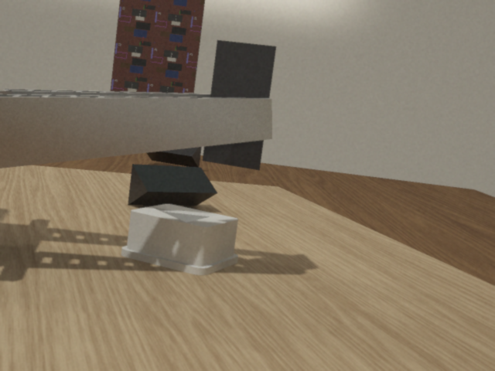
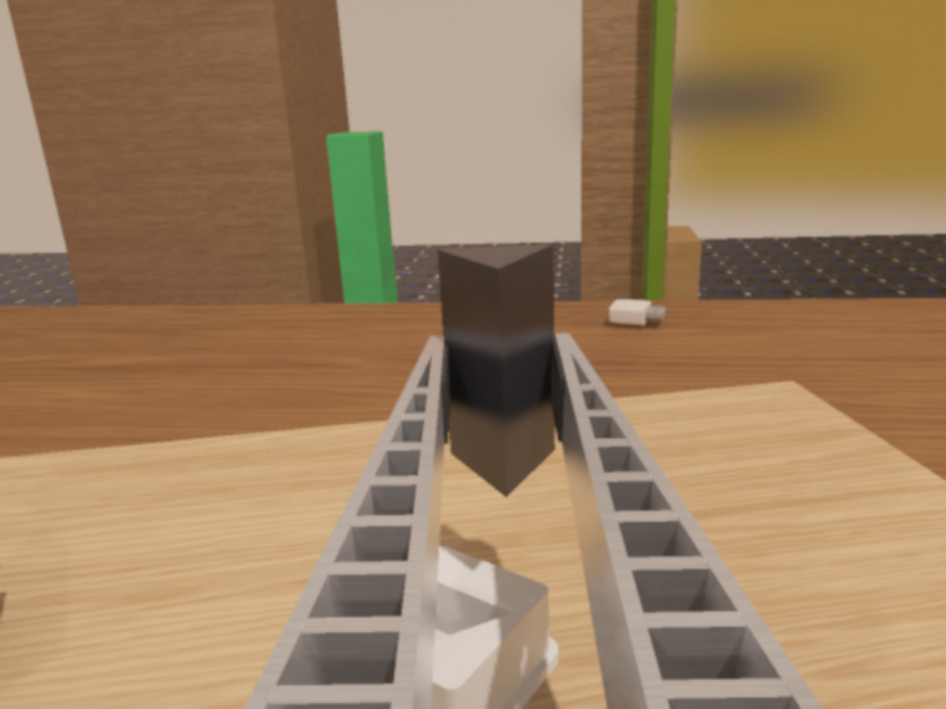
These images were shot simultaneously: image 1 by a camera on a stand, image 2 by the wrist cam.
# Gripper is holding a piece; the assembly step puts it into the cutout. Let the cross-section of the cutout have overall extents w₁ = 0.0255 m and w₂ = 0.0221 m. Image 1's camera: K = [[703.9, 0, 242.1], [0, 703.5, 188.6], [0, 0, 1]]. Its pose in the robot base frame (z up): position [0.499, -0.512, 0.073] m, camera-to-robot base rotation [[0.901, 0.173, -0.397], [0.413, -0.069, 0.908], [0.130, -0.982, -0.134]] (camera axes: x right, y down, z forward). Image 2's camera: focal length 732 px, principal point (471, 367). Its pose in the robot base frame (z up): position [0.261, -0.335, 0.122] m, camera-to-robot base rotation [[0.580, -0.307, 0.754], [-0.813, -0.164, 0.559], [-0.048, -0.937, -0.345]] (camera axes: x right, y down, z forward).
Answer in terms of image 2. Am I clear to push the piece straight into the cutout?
No. Turn the piece 35 degrees clockwise, as seen from its top. Shift the piece 14.5 mm left and 15.9 mm towards the camera. Then guide it straight in.
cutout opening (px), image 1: (185, 214)
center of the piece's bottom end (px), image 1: (236, 164)
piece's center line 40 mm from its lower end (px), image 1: (249, 65)
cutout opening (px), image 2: (445, 607)
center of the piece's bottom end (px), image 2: (503, 465)
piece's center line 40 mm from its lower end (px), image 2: (497, 292)
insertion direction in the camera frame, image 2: [0.05, 0.94, 0.34]
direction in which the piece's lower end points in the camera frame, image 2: [0.05, 0.94, 0.34]
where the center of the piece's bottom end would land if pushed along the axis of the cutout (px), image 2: (507, 560)
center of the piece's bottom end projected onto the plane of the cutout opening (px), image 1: (228, 225)
